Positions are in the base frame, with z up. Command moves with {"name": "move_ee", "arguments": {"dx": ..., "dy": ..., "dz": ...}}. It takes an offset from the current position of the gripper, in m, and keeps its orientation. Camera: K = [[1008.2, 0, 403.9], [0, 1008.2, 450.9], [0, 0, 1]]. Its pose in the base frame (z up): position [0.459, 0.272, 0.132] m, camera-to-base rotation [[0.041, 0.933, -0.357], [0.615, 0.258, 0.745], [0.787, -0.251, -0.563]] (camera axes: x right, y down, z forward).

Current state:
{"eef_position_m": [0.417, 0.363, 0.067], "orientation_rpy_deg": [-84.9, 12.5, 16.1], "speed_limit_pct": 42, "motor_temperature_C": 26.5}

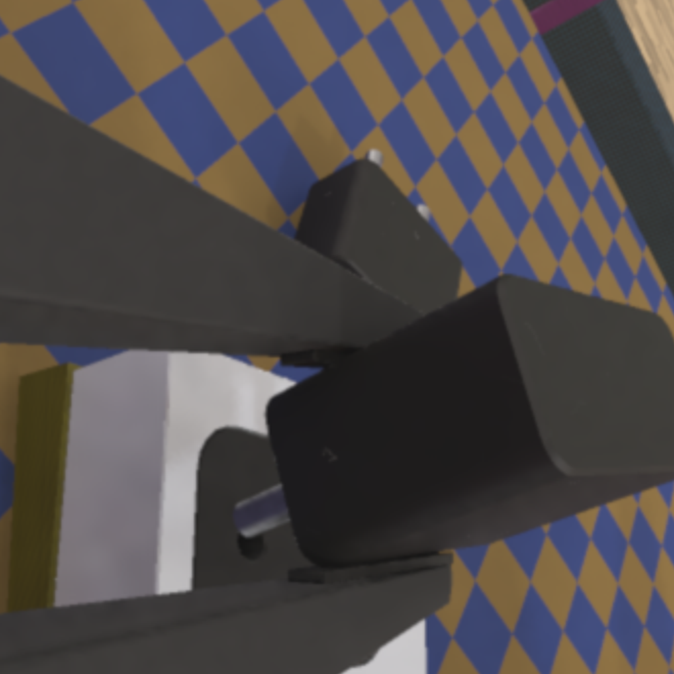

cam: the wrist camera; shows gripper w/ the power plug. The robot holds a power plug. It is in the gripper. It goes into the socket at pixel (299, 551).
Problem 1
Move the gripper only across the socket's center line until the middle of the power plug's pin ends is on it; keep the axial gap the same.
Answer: {"name": "move_ee", "arguments": {"dx": 0.000, "dy": 0.015, "dz": 0.000}}

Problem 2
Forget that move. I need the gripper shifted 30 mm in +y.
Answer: {"name": "move_ee", "arguments": {"dx": 0.000, "dy": 0.030, "dz": 0.000}}
